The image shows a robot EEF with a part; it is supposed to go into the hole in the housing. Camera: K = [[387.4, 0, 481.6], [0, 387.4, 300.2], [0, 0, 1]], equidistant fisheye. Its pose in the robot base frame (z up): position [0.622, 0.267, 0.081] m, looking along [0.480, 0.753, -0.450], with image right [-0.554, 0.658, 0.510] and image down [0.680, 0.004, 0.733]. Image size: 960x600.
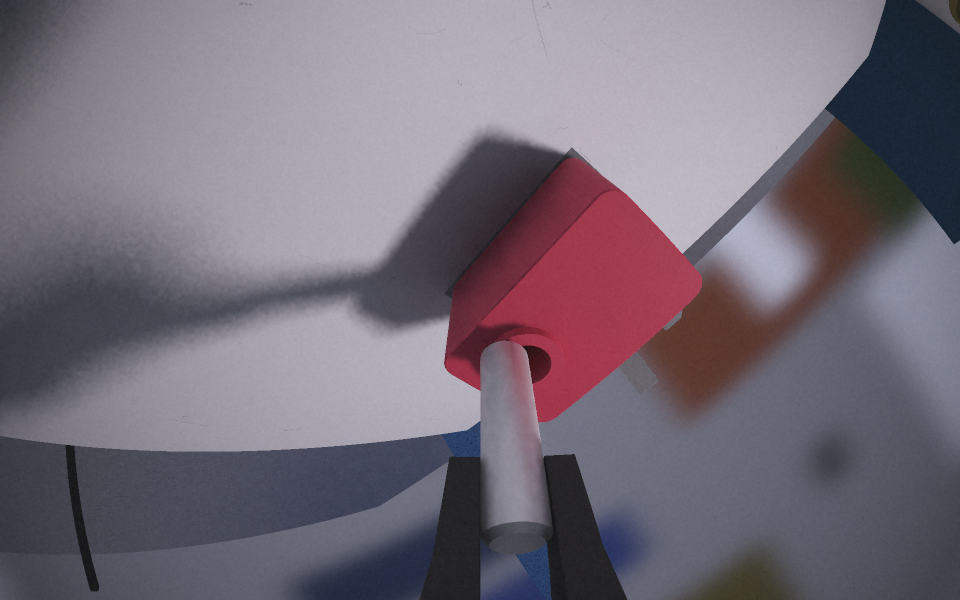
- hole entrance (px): (526, 365)
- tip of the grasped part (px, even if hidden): (503, 356)
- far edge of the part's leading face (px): (505, 369)
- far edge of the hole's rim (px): (527, 384)
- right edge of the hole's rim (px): (551, 362)
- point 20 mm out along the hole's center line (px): (533, 416)
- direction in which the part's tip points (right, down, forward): [0.00, -0.51, 0.86]

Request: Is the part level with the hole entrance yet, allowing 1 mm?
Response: yes
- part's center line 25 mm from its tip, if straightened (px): (508, 422)
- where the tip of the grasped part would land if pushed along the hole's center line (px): (503, 356)

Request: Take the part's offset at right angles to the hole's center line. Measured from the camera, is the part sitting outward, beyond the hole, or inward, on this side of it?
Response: Inward

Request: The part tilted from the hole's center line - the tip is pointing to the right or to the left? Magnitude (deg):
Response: 0°

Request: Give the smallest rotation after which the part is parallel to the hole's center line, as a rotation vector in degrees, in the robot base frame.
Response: [0, 0, 0]

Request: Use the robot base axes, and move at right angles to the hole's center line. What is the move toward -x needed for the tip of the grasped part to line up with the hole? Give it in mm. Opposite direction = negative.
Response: 0.6

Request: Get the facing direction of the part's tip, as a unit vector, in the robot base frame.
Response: [0.07, 0.64, -0.76]
